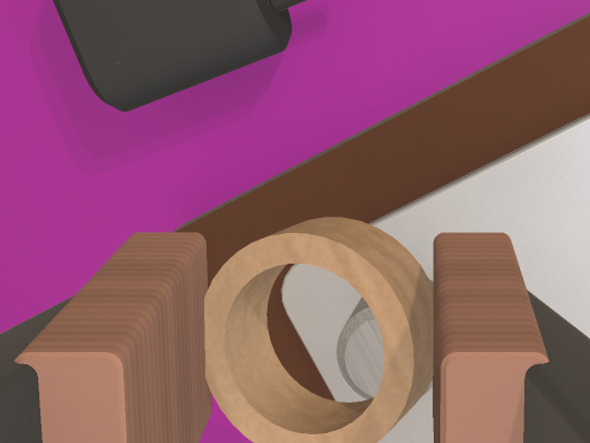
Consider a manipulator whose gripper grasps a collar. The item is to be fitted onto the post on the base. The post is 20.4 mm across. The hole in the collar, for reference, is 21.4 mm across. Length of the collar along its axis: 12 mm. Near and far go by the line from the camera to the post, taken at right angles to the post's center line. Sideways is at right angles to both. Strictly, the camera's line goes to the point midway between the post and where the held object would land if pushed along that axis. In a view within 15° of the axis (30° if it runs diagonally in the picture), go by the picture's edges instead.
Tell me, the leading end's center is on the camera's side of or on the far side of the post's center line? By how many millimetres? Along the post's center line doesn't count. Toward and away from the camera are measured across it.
Camera's side, 26.3 mm

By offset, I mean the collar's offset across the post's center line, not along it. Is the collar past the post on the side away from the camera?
No

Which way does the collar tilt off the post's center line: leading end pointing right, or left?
Right

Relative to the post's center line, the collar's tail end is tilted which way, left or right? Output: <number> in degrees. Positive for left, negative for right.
11

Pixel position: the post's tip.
(387, 359)

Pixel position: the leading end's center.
(339, 323)

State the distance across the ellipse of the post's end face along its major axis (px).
86 px

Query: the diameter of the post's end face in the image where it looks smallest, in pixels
80 px

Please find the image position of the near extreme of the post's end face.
(405, 323)

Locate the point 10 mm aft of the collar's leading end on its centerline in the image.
(308, 344)

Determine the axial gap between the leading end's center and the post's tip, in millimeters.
56.9 mm

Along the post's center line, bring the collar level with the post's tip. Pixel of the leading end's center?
(405, 217)

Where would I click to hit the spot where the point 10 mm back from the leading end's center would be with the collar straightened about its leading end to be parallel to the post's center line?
(322, 351)
